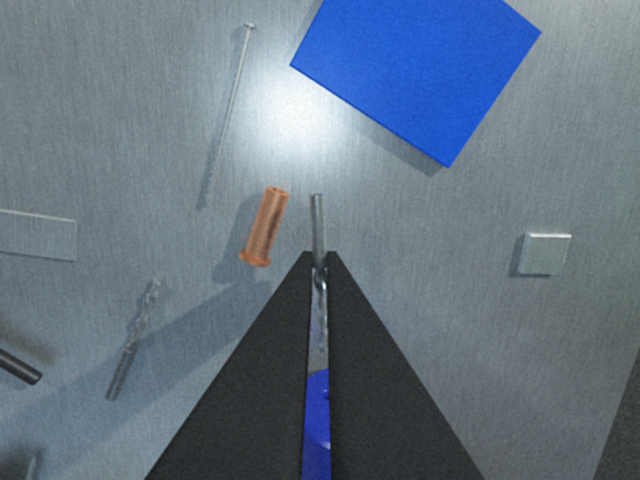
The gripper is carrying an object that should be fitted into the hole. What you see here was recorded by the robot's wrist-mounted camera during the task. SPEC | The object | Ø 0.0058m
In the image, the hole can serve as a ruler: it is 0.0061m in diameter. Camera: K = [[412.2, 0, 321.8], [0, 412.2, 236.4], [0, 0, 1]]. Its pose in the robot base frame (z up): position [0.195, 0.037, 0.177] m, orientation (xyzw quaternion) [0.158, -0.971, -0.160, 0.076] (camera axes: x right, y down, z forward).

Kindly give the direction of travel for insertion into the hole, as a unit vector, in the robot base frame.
[-0.32, 0.95, 0.00]
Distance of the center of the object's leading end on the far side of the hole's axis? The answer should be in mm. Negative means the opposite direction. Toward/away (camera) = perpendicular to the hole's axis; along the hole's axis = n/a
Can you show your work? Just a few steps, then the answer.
Leading end at (323, 350), hole at (328, 394)
Gap along the axis ≈ 23.7 mm
Pushed straight in, it lands at (322, 395)
Its miss has a component of 0.6 px closer to the camera
Scale that way ≈ 1.55 px/mm
Offset = 0.6 / 1.55 = 0.4 mm
Final answer: -0.4
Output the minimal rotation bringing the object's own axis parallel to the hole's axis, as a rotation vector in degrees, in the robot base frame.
[-4, -1, -3]
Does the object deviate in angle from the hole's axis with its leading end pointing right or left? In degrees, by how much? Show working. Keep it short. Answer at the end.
Leading end at (323, 350)
50 mm back along its center line: (318, 238)
If it were straight, that would be at (325, 240)
The difference has a component of 7.6 px left
At about 2.55 px/mm, that's 7.6 / 2.55 = 3.0 mm
Its tail end leans asin(3.0 / 50) = 3° that way, so its leading end points right
Final answer: 3 degrees right
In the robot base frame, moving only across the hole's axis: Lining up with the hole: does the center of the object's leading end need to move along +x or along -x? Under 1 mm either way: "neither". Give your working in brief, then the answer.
Move right ≈ 2.9 mm, along [-0.94, -0.31, 0.12]
Move farther from the camera ≈ 0.4 mm, along [-0.12, -0.04, -0.99]
x: 2.9 × -0.94 + 0.4 × -0.12 = -2.8 mm
Final answer: -x
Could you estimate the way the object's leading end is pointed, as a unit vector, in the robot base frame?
[-0.36, 0.93, 0.07]
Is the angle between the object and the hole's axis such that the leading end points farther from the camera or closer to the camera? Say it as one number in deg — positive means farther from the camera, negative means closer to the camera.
-3
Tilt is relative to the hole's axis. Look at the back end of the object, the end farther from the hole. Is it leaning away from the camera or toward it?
Away
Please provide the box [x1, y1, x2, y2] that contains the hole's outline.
[322, 390, 335, 399]
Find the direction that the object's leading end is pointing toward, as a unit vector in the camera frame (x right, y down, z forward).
[0.04, 0.96, 0.28]
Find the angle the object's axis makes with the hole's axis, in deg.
5
